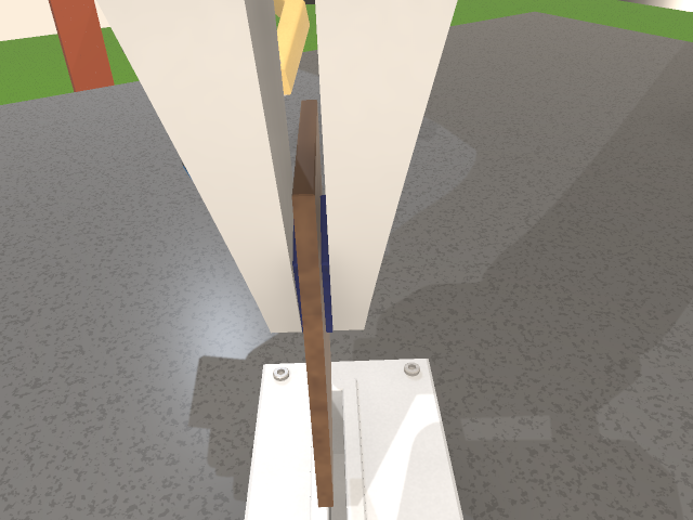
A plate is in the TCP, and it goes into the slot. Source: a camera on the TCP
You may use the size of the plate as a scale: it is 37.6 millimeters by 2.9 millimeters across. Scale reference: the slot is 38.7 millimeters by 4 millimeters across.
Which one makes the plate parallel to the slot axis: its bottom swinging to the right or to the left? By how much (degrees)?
0 degrees

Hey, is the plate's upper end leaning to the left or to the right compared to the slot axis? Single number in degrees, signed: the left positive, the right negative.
0

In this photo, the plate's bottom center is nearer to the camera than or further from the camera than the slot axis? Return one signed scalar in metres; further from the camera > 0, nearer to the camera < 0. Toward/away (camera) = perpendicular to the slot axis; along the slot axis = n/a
-0.005

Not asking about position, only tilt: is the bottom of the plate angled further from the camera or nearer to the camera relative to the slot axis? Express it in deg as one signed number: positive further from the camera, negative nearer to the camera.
0

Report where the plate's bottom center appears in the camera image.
(325, 428)

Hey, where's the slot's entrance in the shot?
(336, 449)

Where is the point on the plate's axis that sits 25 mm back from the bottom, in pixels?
(320, 341)

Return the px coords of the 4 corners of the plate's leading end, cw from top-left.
(319, 367), (331, 367), (333, 507), (318, 508)

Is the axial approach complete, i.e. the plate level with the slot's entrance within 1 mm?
No

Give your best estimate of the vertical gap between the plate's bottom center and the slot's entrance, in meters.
0.014 m

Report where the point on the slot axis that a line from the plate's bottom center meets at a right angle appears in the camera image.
(334, 409)

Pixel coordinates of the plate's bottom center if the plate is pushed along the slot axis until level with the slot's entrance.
(327, 469)

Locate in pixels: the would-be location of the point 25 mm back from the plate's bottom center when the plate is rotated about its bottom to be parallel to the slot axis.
(320, 341)
